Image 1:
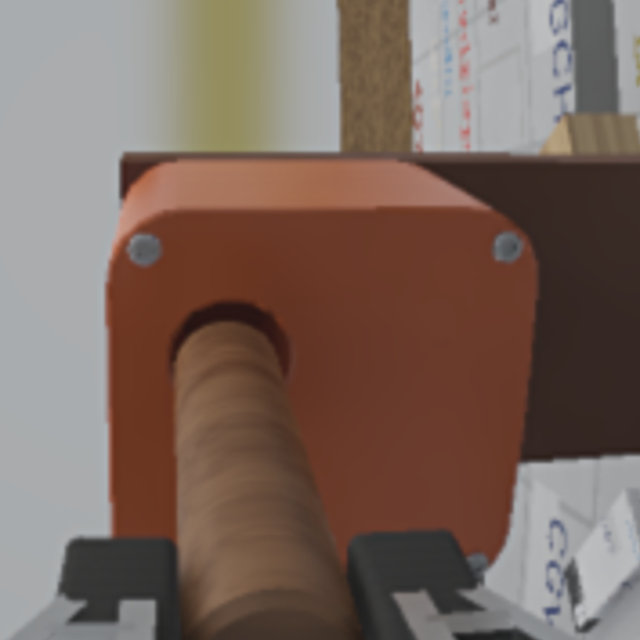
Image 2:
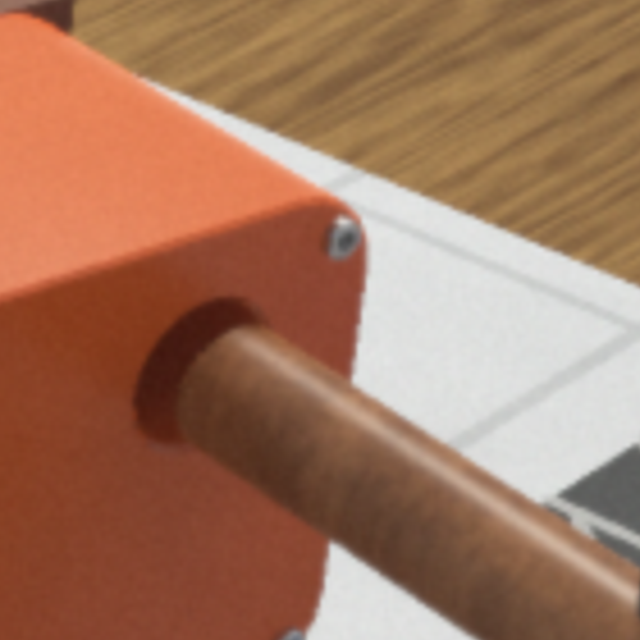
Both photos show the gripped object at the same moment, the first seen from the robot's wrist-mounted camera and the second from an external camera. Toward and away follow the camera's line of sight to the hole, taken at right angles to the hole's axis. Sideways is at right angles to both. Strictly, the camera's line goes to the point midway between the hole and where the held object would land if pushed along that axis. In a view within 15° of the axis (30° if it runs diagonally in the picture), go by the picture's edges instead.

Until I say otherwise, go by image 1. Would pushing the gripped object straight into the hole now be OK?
Yes. It's lined up and straight, so slide it straight in.
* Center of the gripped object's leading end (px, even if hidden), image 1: (226,368)
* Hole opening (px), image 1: (231,361)
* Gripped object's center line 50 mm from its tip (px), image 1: (256,552)
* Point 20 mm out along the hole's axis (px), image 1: (240,414)
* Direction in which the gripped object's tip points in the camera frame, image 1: [0.00, -0.16, 0.99]
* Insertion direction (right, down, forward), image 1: [0.00, -0.16, 0.99]
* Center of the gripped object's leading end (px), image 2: (223,383)
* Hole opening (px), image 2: (202,376)
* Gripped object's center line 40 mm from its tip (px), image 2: (521,581)
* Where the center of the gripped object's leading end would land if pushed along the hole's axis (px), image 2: (203,369)
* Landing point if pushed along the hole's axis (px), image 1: (225,361)
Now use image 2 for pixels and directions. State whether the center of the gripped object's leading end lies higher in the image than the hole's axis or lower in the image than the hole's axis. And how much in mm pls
Higher, 0.6 mm
